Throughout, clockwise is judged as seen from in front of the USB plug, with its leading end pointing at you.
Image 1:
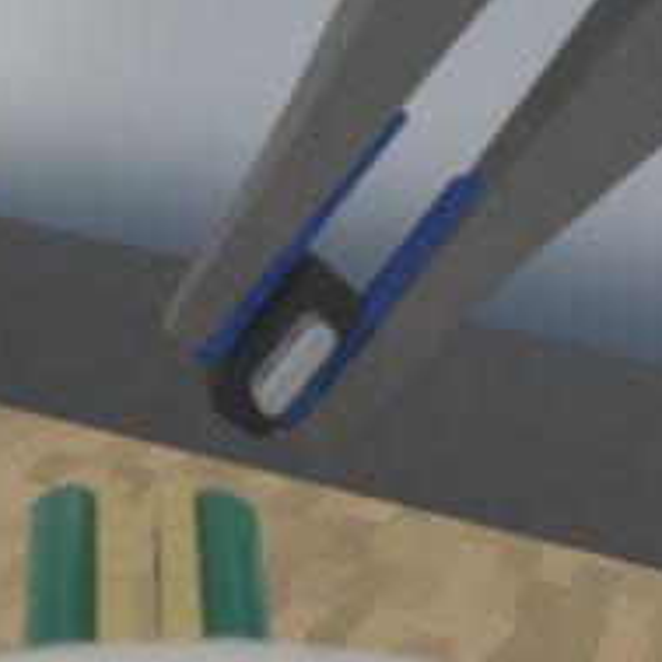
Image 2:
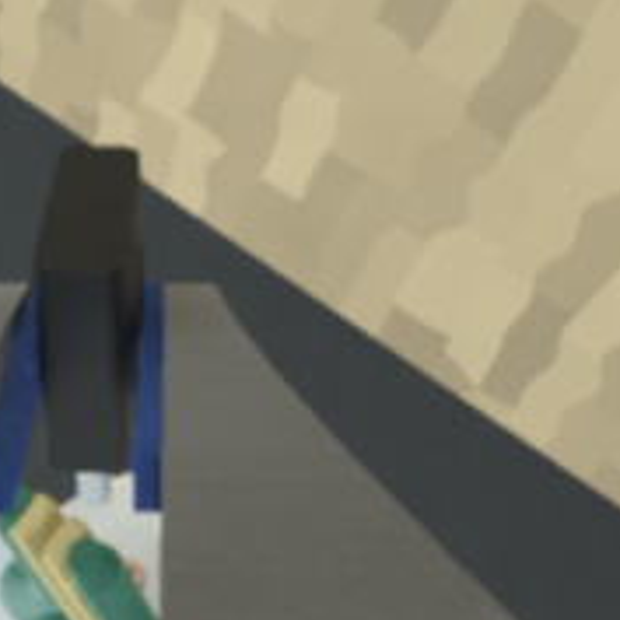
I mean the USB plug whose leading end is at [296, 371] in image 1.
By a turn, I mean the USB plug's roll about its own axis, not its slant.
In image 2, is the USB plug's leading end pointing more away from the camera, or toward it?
away
